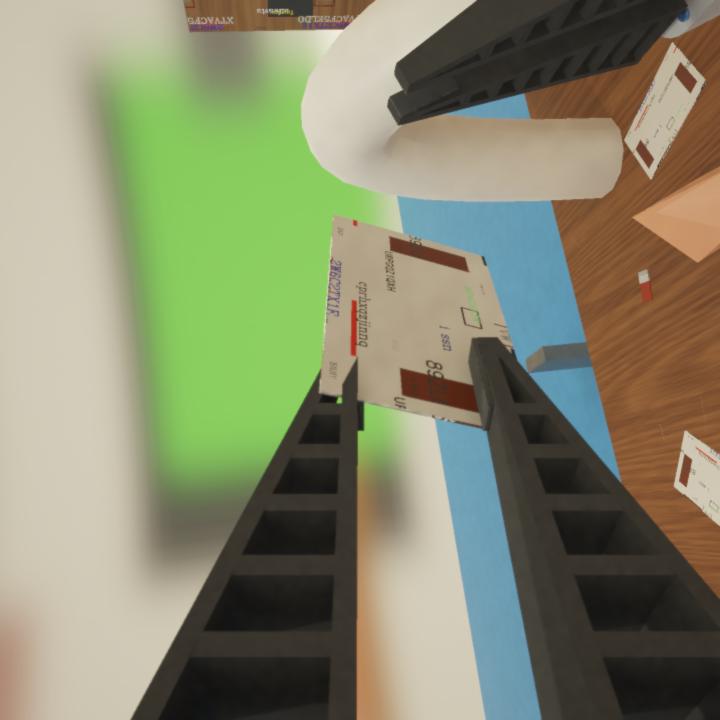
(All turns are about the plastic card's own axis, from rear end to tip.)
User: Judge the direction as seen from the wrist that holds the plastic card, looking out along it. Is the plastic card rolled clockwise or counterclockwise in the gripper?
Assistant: clockwise
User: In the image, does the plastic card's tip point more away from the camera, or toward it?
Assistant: away
